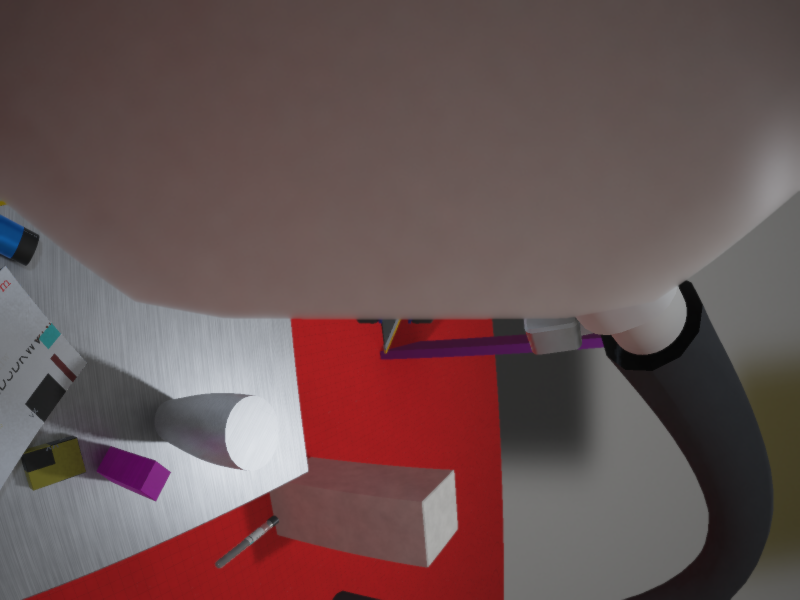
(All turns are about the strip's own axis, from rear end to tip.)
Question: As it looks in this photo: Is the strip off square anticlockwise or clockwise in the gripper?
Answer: Clockwise
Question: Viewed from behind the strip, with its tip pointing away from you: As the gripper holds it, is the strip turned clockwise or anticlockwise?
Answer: Clockwise
